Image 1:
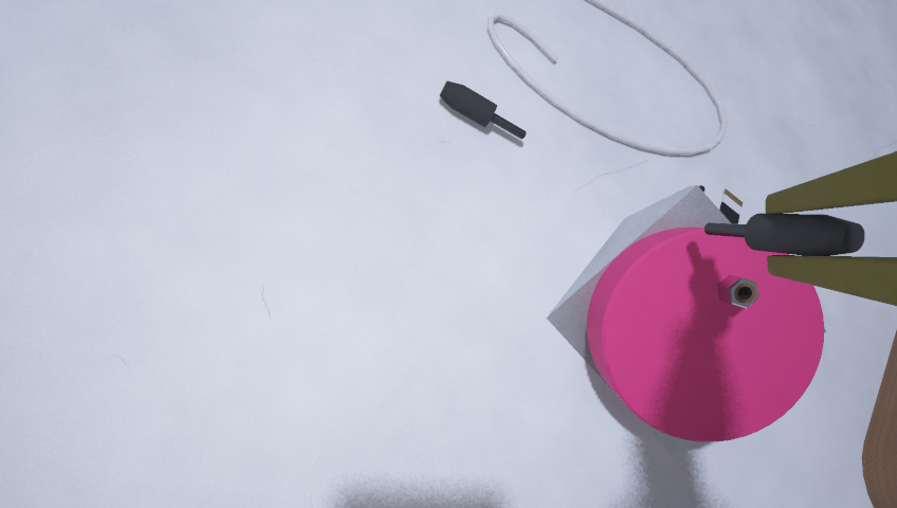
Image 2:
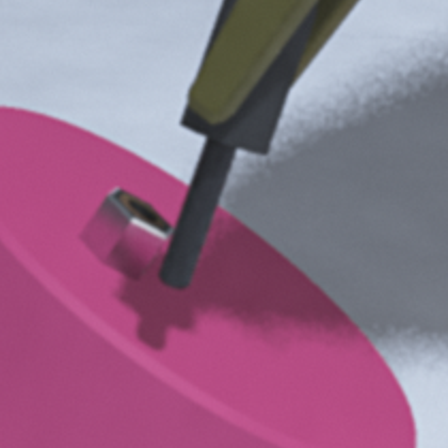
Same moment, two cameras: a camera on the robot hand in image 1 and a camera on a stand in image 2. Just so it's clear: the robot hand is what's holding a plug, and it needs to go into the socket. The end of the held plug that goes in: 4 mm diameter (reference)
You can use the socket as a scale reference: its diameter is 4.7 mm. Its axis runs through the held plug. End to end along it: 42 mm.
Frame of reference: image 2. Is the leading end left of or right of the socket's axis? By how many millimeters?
right, 8 mm
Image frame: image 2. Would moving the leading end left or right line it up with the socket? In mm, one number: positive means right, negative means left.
-8
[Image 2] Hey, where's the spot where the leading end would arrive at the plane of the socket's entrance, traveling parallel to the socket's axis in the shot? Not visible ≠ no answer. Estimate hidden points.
x=161, y=299
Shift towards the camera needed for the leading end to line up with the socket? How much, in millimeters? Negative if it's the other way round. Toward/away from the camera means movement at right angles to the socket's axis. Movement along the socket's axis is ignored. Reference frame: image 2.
-25
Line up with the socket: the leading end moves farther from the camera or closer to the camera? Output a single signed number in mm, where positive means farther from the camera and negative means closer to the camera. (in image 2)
25
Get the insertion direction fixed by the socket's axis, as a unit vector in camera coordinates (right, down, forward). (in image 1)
[0.03, -0.08, 1.00]
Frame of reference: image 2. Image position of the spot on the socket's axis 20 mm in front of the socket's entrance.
x=227, y=88
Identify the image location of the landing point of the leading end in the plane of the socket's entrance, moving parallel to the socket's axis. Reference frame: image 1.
x=704, y=228
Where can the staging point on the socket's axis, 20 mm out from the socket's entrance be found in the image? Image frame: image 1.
x=789, y=304
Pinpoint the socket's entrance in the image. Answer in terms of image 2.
x=142, y=210
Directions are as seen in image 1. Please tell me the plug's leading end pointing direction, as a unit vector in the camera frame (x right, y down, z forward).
[-0.25, -0.11, 0.96]
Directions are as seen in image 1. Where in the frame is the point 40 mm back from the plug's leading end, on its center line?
x=844, y=237
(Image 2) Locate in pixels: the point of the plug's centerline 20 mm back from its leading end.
x=228, y=122
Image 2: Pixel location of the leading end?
x=171, y=285
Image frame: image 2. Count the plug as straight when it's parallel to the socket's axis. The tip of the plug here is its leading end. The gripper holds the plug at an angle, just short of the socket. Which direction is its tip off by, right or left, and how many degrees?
Right, 16 degrees
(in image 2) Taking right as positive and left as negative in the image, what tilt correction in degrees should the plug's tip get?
-16°
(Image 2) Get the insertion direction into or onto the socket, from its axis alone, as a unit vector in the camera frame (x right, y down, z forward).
[-0.56, 0.82, 0.12]
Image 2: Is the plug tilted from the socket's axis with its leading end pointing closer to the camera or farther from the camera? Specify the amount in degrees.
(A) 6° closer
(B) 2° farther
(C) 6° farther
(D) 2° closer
A
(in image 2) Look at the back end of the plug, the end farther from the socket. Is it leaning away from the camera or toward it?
Away
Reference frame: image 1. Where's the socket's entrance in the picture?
x=744, y=293
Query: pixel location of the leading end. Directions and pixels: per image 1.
x=707, y=228
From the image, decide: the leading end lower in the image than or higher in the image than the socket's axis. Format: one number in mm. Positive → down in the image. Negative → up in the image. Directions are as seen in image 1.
-19
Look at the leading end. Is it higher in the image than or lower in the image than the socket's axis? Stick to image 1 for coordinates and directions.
higher
